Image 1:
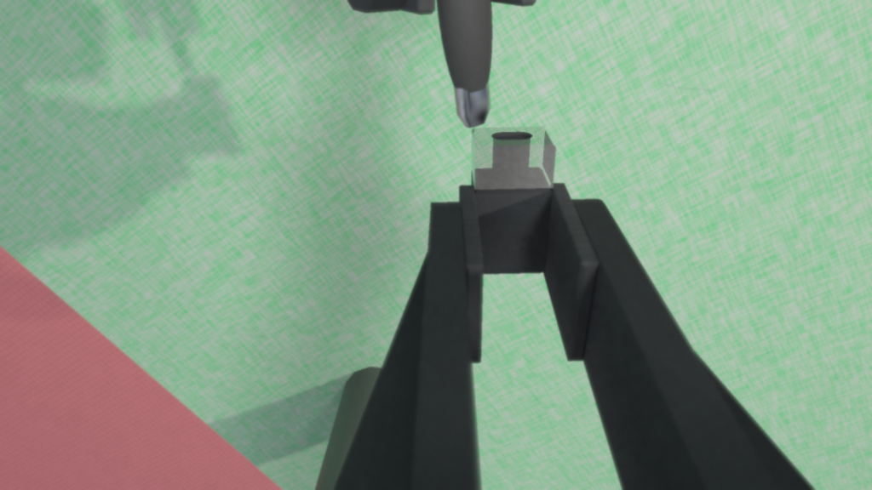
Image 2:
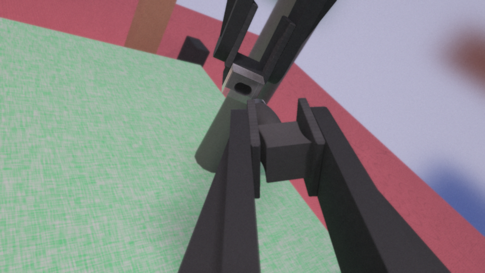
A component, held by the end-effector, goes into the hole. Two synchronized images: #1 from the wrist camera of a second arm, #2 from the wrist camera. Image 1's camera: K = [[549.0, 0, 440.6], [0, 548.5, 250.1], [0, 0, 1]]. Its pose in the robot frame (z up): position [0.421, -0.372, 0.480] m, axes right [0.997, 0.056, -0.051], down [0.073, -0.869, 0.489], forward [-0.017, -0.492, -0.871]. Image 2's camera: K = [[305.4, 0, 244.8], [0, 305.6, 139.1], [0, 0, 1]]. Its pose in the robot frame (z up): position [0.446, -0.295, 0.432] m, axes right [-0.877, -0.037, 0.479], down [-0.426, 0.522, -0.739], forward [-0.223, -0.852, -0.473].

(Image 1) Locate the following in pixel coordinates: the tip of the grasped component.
[475, 123]
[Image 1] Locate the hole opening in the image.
[511, 135]
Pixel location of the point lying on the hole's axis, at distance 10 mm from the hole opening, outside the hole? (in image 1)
[514, 73]
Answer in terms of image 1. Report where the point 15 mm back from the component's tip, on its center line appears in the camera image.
[466, 30]
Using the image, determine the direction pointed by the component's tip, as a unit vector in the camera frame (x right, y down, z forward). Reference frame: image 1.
[0.12, 0.79, 0.60]
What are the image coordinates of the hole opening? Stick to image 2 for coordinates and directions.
[242, 89]
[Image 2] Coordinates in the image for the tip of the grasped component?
[255, 101]
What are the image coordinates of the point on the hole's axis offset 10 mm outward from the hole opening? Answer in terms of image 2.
[243, 101]
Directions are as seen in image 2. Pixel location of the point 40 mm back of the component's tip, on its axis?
[287, 159]
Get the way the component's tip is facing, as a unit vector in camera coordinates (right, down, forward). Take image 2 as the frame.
[-0.18, -0.48, 0.86]
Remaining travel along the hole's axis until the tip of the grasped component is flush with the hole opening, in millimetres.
1.6 mm
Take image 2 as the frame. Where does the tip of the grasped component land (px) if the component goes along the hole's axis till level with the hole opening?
[255, 99]
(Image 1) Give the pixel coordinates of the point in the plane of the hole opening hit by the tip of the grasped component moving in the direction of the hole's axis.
[474, 133]
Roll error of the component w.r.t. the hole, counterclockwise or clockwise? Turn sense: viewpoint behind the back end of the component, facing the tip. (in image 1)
Counterclockwise
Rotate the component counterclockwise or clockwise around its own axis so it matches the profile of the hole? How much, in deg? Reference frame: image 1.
Clockwise, 27°
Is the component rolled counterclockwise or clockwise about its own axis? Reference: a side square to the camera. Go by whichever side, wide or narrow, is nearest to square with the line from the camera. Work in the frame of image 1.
Counterclockwise
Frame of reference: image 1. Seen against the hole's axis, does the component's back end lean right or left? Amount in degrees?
Left, 5°
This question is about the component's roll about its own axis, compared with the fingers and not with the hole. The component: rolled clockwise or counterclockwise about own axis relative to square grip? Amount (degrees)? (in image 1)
0°
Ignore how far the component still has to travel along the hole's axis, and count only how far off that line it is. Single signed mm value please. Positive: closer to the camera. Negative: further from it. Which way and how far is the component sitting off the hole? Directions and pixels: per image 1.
-1.4
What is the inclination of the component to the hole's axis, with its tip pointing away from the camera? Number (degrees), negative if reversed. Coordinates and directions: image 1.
8
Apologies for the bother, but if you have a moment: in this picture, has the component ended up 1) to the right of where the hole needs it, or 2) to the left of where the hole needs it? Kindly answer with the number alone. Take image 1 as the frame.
2
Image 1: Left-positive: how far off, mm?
6.1 mm
